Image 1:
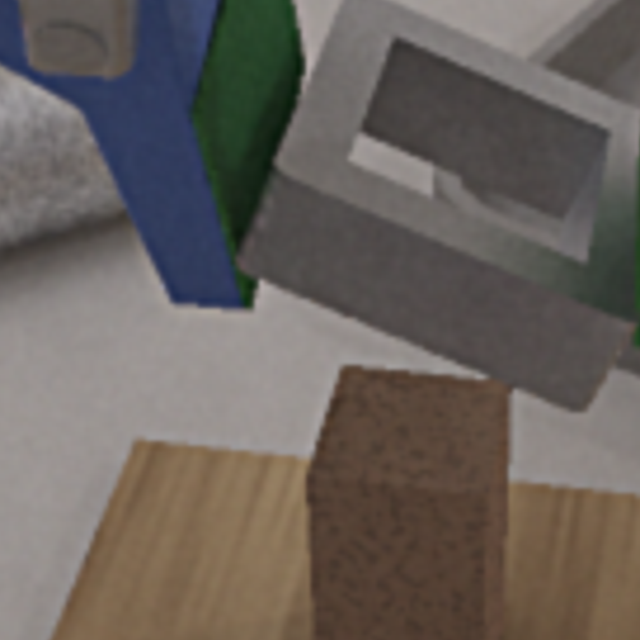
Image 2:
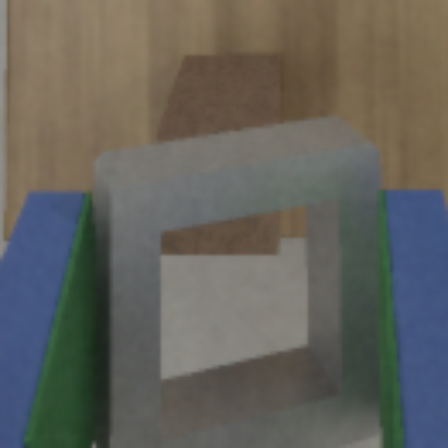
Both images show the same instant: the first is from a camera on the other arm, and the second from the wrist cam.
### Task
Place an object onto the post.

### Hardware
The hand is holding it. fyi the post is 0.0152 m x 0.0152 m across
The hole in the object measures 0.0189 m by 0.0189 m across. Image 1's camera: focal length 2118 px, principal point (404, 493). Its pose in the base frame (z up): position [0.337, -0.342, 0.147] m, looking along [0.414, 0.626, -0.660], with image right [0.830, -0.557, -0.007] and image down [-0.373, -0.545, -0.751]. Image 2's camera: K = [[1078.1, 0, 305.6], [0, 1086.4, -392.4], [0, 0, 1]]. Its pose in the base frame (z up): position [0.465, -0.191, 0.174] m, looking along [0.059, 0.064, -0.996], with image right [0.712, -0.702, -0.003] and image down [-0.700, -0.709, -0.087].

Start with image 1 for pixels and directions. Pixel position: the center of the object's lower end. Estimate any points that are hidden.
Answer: (440, 239)

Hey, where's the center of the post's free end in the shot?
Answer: (411, 427)

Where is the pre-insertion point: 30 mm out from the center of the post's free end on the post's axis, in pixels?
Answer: (409, 119)

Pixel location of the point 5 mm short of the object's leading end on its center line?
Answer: (464, 191)

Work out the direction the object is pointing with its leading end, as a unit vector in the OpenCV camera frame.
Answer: [-0.36, 0.67, 0.65]

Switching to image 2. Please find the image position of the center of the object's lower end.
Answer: (225, 270)

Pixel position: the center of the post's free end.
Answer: (218, 191)

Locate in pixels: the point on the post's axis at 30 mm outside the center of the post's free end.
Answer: (192, 329)

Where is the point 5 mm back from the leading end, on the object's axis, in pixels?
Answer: (239, 293)

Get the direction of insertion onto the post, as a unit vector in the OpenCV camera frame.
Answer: [0.00, 0.09, 1.00]

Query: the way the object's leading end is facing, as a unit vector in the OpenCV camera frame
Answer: [-0.36, 0.10, 0.93]

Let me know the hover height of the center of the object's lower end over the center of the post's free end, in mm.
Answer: 19.3 mm

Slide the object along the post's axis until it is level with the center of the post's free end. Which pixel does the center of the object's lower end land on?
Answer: (237, 190)

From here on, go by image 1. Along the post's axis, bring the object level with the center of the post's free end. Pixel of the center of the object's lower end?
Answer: (439, 429)

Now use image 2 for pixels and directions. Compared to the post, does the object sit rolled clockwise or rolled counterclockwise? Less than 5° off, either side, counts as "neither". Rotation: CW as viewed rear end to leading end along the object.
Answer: neither

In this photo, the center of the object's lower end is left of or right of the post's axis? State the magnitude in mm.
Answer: Right, 2.3 mm

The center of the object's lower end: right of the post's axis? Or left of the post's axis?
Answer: Right

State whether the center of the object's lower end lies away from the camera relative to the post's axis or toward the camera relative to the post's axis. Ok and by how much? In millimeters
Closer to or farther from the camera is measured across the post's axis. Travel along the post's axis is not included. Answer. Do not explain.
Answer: Toward, 0.6 mm

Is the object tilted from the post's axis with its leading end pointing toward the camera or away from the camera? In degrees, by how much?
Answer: Away, 5°

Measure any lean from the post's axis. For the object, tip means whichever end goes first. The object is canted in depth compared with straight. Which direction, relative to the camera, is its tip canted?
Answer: Away from the camera

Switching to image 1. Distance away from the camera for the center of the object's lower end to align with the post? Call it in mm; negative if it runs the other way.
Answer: 0.3
